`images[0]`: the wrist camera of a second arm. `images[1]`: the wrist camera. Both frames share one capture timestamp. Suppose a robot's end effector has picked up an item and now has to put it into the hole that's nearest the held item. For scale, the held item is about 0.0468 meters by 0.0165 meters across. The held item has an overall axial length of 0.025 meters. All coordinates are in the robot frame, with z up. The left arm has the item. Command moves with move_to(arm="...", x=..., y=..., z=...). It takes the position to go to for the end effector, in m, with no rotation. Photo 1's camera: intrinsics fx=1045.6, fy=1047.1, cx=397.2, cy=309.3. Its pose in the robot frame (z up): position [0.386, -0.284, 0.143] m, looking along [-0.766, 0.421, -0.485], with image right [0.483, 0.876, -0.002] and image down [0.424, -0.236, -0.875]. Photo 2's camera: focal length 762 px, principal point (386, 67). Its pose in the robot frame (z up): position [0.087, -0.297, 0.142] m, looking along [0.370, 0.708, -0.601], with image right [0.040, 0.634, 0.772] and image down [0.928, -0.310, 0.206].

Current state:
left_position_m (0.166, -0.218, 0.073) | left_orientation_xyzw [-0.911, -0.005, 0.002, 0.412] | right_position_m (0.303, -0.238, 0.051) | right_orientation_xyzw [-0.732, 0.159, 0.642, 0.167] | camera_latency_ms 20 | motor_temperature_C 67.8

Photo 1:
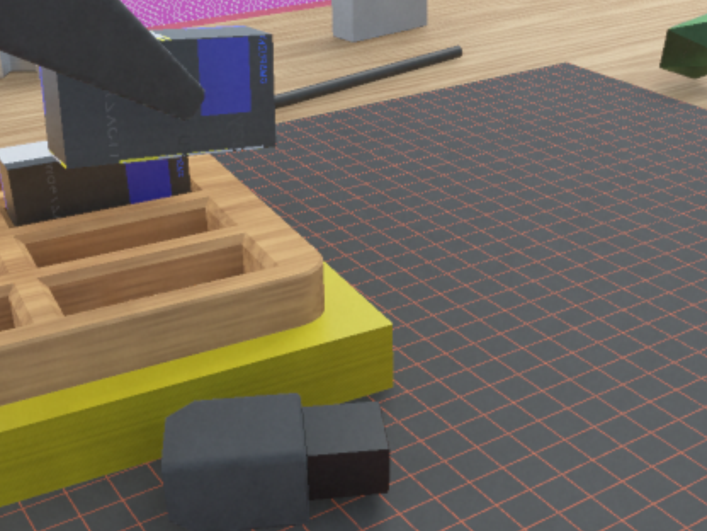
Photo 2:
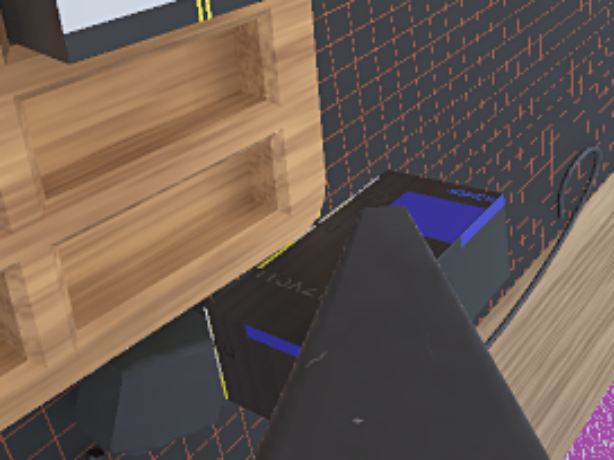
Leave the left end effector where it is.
move_to(arm="left", x=0.166, y=-0.218, z=0.073)
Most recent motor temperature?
67.8 C
